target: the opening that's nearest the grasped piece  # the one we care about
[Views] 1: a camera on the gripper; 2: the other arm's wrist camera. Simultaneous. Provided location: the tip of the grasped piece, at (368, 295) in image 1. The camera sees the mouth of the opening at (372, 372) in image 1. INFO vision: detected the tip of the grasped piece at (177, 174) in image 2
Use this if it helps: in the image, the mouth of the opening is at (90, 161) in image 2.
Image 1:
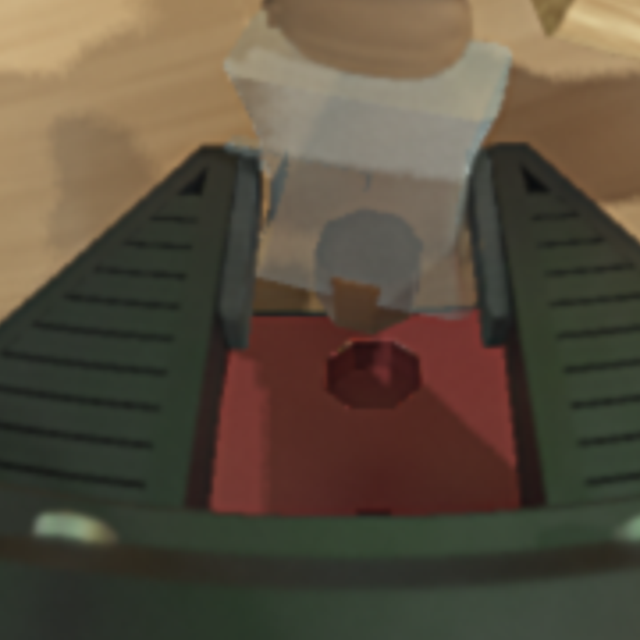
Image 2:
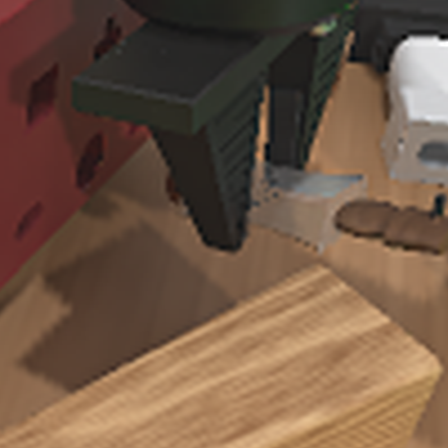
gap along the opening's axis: 20.5 mm
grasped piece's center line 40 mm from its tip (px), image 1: (368, 29)
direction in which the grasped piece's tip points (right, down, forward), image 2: [-0.83, -0.30, 0.47]
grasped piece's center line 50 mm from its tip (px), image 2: (412, 229)
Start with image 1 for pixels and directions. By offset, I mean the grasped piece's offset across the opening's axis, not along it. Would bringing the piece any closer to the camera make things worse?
Yes
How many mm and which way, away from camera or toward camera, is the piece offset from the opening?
5.5 mm toward the camera.
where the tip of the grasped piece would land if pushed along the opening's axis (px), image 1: (375, 402)
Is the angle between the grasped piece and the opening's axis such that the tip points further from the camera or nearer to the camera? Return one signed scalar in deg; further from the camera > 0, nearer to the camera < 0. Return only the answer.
10
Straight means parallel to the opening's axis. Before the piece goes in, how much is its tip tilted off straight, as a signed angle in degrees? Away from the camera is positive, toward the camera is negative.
+10°
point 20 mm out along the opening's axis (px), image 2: (171, 193)
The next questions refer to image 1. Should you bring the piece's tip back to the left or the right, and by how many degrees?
The right, 2°
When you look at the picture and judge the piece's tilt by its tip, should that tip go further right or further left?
The tip should go further right.
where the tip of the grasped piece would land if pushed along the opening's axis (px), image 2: (92, 141)
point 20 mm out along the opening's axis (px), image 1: (366, 268)
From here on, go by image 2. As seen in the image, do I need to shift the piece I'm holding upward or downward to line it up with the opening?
downward
